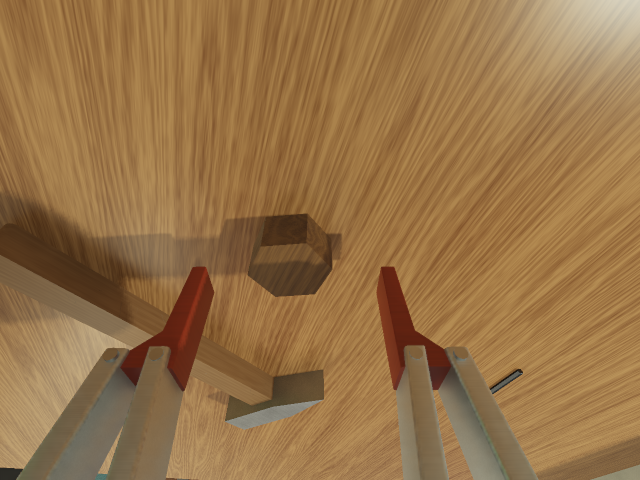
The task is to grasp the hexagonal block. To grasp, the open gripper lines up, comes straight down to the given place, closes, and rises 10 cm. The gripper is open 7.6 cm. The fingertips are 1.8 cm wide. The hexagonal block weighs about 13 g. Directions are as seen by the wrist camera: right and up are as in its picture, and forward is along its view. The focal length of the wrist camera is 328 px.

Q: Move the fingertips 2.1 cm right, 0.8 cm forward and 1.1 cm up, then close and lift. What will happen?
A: A finger hits the hexagonal block on the way in.

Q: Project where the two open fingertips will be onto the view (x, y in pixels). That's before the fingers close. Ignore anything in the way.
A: [260, 254] and [419, 254]

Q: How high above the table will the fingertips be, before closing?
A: 1.1 cm
